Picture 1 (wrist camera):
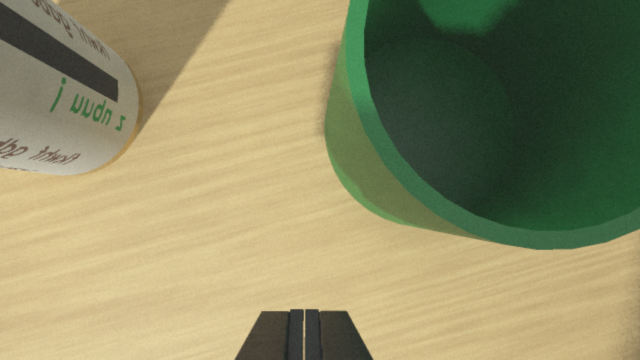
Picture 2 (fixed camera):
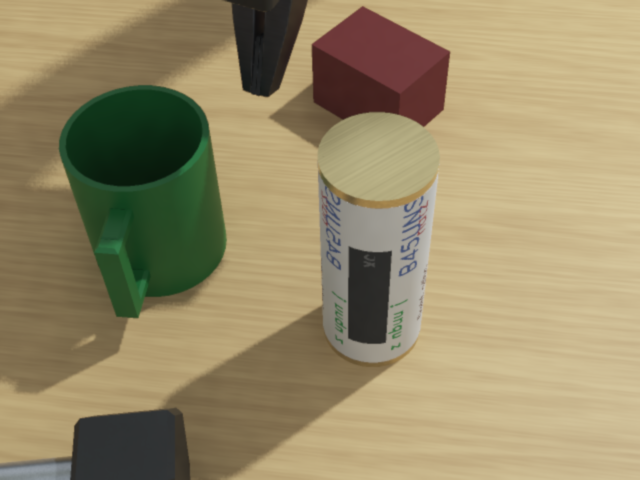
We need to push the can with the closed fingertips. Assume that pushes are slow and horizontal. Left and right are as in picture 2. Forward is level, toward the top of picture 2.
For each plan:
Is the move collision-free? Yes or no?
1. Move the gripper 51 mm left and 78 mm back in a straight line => No
